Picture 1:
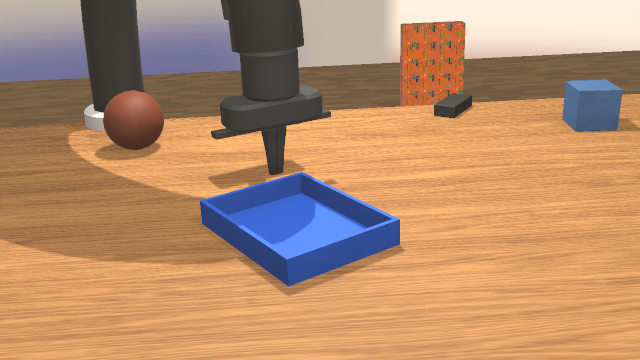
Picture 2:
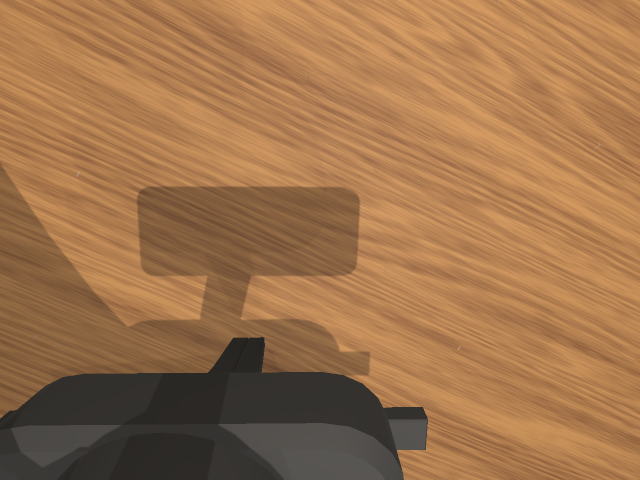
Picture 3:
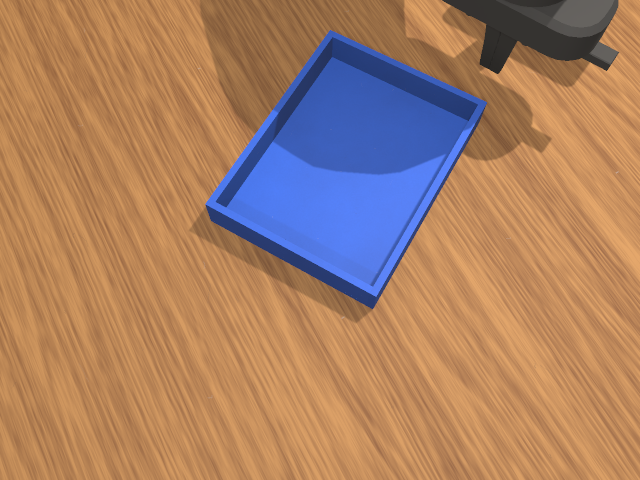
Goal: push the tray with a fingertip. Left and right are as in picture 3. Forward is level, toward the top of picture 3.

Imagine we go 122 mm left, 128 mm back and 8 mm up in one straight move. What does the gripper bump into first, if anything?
The tray
